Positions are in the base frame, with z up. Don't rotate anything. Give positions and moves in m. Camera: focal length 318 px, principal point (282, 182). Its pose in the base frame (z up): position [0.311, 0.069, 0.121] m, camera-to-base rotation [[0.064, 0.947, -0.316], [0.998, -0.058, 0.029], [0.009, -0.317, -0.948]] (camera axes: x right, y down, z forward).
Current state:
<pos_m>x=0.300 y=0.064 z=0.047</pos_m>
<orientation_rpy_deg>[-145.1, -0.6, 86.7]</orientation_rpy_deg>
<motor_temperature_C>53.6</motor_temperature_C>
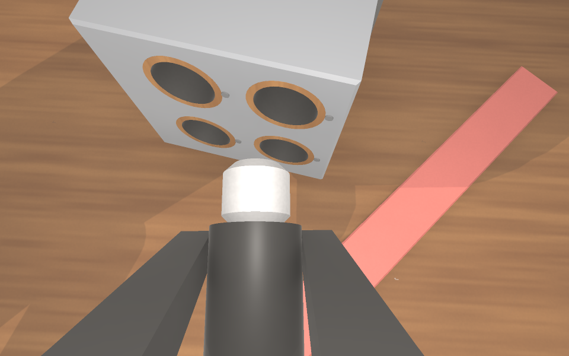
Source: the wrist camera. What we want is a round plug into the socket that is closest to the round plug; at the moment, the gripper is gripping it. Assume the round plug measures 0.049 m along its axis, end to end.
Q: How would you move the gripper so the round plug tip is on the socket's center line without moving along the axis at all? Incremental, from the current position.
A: x=0.001 y=0.003 z=0.002
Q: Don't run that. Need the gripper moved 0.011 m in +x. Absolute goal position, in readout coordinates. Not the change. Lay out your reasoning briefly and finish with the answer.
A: Now at x=0.300 y=0.064 z=0.047
Move by x=0.011 y=0.000 z=0.000
x: 0.300 + 0.011 = 0.311
y: 0.064 + 0.000 = 0.064
z: 0.047 + 0.000 = 0.047
Final answer: x=0.311 y=0.064 z=0.047
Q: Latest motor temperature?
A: 53.6 C
